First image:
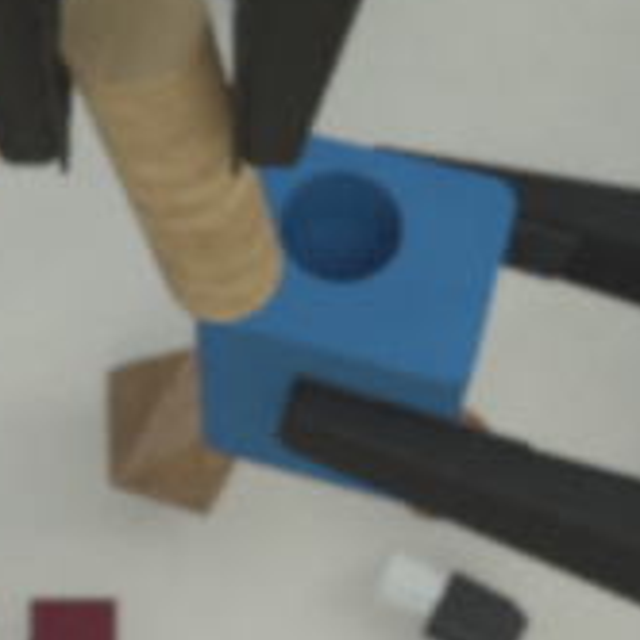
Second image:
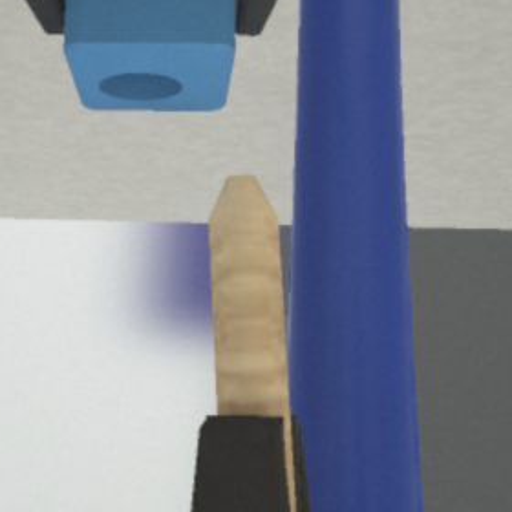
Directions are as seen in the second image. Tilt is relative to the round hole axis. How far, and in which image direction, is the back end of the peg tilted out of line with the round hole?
2° to the right
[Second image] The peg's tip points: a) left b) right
a
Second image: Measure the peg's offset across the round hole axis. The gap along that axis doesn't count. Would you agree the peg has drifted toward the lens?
No
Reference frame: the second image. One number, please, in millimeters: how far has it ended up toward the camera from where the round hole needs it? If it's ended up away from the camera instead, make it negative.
-7.6 mm
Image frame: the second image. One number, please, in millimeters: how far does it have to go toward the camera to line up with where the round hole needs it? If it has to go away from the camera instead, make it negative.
+7.6 mm
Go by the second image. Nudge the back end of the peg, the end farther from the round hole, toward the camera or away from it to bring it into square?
Toward the camera
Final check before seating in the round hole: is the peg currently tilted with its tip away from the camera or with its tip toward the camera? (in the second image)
It is tilted with its tip 8° toward the camera.
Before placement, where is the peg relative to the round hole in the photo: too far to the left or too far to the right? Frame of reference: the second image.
It's too far to the right.
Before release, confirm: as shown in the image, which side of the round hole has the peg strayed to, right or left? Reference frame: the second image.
Right
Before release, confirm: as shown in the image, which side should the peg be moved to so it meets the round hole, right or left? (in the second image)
Left
